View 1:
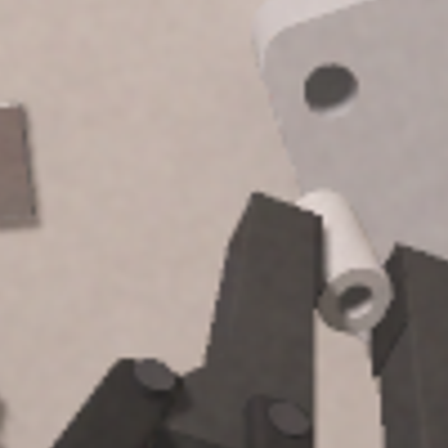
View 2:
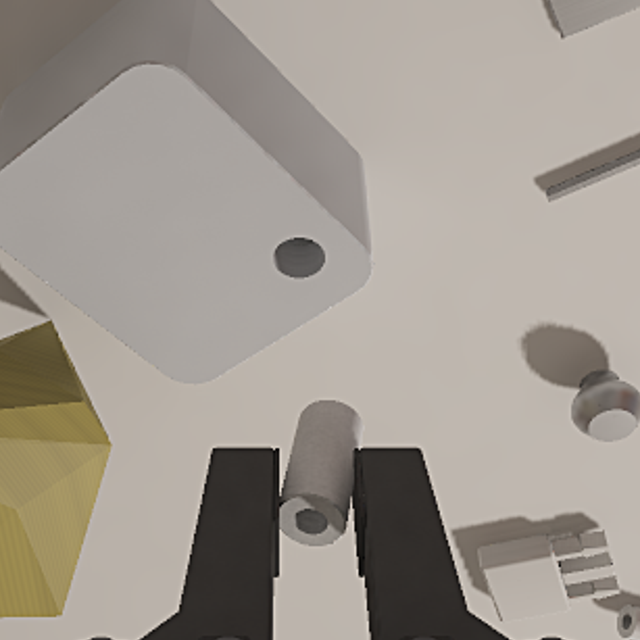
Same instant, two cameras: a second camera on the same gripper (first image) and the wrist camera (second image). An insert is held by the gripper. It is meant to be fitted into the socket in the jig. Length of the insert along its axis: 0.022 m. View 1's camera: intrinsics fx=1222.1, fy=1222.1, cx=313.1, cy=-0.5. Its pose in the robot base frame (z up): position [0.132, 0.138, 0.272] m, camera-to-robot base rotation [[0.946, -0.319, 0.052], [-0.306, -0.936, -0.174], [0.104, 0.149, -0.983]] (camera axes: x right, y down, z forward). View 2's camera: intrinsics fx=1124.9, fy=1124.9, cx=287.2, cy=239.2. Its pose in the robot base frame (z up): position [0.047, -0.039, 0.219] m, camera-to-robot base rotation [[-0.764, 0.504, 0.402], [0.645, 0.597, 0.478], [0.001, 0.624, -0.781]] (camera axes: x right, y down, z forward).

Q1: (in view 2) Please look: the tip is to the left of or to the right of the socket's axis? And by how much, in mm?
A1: 5.1 mm right
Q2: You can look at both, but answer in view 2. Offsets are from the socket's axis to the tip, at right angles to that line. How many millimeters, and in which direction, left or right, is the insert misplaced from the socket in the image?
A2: 5.1 mm, right
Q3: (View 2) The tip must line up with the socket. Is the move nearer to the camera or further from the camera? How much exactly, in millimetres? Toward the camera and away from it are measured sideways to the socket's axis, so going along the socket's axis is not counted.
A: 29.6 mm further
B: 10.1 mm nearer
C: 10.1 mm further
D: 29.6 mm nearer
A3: C
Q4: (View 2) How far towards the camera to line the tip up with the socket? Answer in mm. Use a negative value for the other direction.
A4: -10.1
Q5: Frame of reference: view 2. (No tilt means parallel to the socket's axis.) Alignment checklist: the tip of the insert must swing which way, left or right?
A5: left
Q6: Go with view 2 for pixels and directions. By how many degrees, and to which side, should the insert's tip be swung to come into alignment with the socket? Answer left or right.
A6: 10 degrees, left
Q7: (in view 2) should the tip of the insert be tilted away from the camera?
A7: no
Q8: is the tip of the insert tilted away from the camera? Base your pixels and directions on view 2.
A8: yes
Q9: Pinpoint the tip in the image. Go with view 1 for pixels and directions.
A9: (321, 222)
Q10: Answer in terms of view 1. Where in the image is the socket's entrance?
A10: (331, 91)
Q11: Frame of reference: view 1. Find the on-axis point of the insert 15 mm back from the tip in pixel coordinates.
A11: (343, 273)
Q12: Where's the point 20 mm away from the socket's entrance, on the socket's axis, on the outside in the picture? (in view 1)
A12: (344, 115)
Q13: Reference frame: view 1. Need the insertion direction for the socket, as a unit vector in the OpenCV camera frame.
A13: [-0.10, -0.15, 0.98]
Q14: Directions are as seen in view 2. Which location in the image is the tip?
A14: (331, 425)
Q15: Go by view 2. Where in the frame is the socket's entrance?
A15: (299, 258)
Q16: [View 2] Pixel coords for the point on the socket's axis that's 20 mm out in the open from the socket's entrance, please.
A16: (300, 323)
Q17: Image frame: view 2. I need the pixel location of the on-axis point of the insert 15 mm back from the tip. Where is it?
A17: (317, 488)
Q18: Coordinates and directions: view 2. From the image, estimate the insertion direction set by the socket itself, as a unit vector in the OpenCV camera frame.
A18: [0.00, -0.62, 0.78]
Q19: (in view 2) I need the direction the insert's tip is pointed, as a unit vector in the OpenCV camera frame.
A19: [0.17, -0.51, 0.84]
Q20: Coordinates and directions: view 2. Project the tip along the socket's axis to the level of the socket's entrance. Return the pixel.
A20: (322, 219)
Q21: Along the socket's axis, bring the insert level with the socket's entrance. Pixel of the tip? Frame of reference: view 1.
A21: (290, 129)
